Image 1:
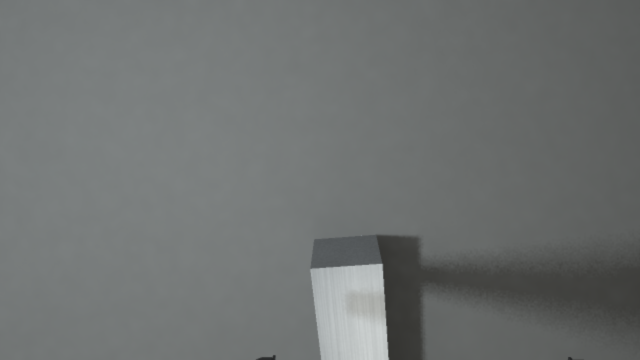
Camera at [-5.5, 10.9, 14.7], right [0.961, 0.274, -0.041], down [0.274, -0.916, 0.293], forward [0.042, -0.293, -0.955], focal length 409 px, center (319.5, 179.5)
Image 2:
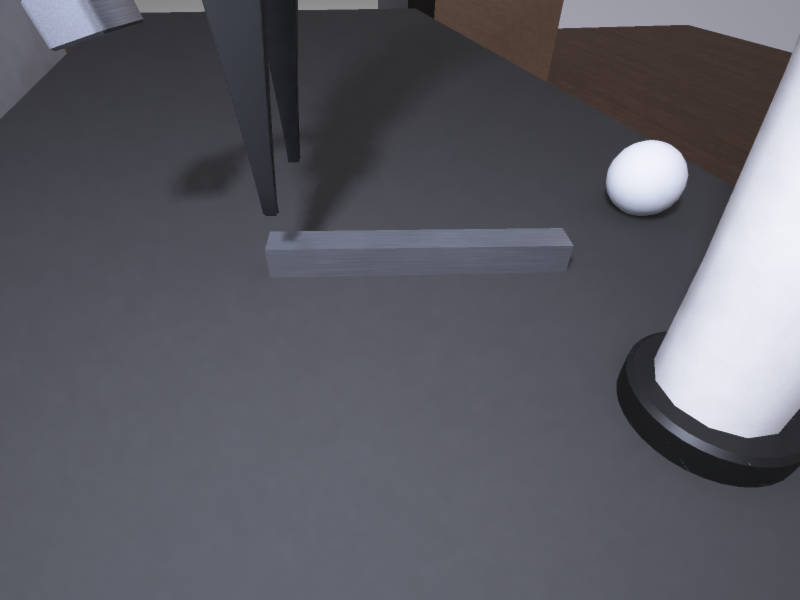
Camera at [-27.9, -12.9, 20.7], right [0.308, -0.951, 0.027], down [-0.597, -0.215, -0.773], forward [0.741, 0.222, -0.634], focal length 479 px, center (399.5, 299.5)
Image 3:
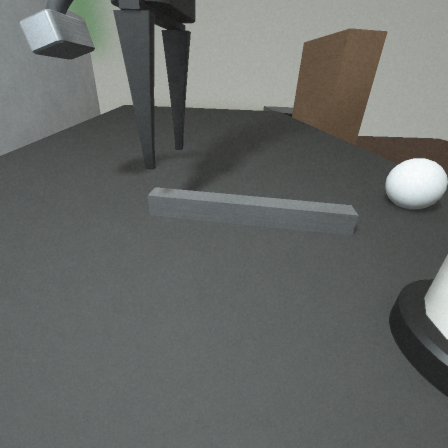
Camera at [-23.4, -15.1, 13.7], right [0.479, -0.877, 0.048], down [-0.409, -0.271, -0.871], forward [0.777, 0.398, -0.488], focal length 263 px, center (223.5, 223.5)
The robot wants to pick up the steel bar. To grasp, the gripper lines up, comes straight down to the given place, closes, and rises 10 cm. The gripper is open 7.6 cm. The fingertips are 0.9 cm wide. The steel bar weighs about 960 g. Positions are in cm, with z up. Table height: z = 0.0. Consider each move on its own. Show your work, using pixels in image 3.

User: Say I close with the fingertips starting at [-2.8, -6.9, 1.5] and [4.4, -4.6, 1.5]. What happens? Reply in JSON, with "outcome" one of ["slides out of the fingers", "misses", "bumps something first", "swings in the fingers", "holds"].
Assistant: Open fingertips: [245, 223] and [253, 194]
Their height above the table: 1.5 cm
Way in: clear.
The fingers overlap it by 0.8 cm from their tips.
Width at the pads: 2.4 cm
Once gripped, the pads press on it about 5° from head-on.
Weight: about 960 g
Center of mass: [249, 210], 0.1 cm horizontally from the middle of where it's gripped
The pads can hold that.
Answer: {"outcome": "holds"}

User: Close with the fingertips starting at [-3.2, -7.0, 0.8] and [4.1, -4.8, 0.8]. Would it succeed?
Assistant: Open fingertips: [244, 232] and [252, 201]
Their height above the table: 0.8 cm
Way in: clear.
The fingers overlap it by 1.5 cm from their tips.
Width at the pads: 2.4 cm
Once gripped, the pads press on it about 5° from head-on.
Weight: about 960 g
Center of mass: [249, 210], 0.1 cm horizontally from the middle of where it's gripped
The pads can hold that.
Answer: Yes

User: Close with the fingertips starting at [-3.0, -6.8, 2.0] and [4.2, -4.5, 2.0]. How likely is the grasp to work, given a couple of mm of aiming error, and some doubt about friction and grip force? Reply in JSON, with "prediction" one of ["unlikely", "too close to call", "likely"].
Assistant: Open fingertips: [244, 219] and [252, 190]
Their height above the table: 2.0 cm
Way in: clear.
The fingers overlap it by 0.3 cm from their tips.
Width at the pads: 2.4 cm
Once gripped, the pads press on it about 5° from head-on.
Weight: about 960 g
Center of mass: [249, 210], 0.0 cm horizontally from the middle of where it's gripped
The pads can hold that.
Answer: {"prediction": "likely"}

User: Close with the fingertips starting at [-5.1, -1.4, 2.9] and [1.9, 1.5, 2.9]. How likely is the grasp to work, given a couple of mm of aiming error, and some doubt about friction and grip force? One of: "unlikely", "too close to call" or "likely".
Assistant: Open fingertips: [184, 205] and [199, 178]
Their height above the table: 2.9 cm
Way in: clear.
Between the pads: nothing. They close 0.6 cm short of it.
Answer: unlikely
